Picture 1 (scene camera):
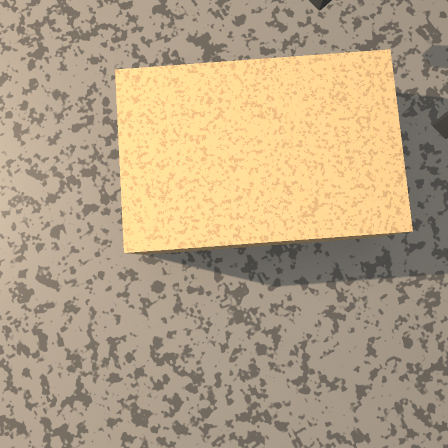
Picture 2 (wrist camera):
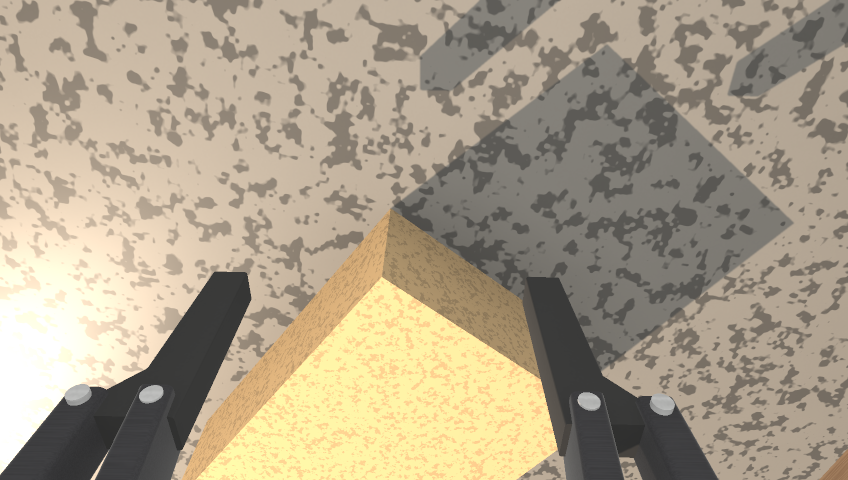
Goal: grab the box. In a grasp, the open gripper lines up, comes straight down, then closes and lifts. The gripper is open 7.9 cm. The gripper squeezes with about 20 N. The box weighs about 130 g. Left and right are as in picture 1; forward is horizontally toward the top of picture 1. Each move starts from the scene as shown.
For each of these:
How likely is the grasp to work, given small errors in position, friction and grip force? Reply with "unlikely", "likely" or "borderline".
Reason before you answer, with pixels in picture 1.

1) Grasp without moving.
Open fingertips: (326, 5) and (438, 118)
Their height above the table: 4.0 cm
Way in: clear.
The fingers overlap it by 0.2 cm from their tips.
They only catch its edge, so the first finger pushes it aside.
Answer: unlikely

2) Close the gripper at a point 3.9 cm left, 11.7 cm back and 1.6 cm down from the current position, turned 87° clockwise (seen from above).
Open fingertips: (246, 355) and (355, 243)
Their height above the table: 2.3 cm
Way in: a finger hits the box at (388, 233).
Answer: unlikely
